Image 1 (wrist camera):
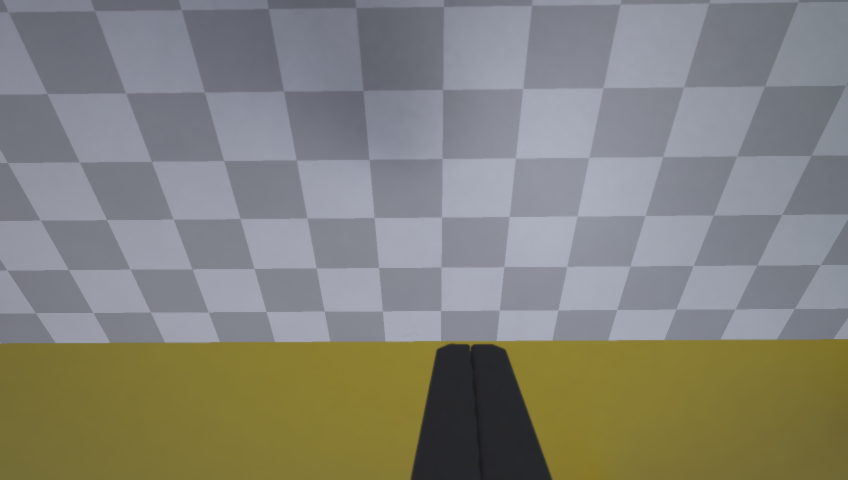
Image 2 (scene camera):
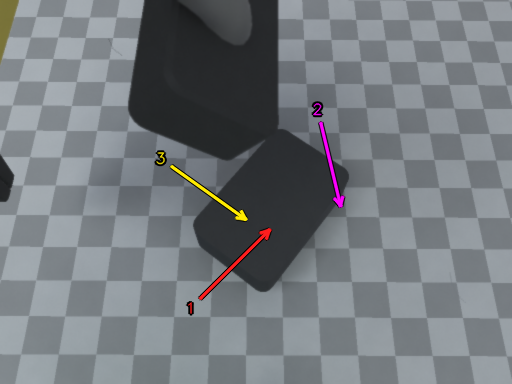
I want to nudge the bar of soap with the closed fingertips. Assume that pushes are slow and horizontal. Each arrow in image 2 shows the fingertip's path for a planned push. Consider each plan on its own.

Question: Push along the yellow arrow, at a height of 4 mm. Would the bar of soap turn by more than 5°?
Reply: Yes

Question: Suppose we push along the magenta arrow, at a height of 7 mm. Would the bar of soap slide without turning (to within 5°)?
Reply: No.

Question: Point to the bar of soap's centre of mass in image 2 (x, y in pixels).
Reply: [272, 207]
